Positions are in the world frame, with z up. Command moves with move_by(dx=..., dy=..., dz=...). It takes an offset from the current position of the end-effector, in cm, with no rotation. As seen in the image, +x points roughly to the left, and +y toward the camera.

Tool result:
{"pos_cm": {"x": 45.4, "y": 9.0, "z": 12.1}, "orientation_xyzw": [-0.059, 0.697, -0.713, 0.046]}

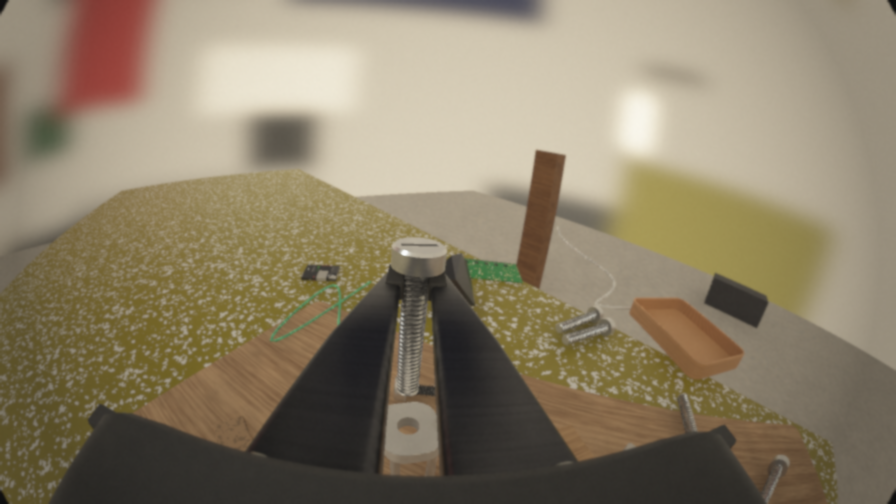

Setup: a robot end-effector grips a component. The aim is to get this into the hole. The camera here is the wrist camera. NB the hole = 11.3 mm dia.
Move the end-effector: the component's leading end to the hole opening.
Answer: move_by(dx=-0.1, dy=0.2, dz=-2.5)
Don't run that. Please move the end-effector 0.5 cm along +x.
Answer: move_by(dx=0.5, dy=0.0, dz=0.0)
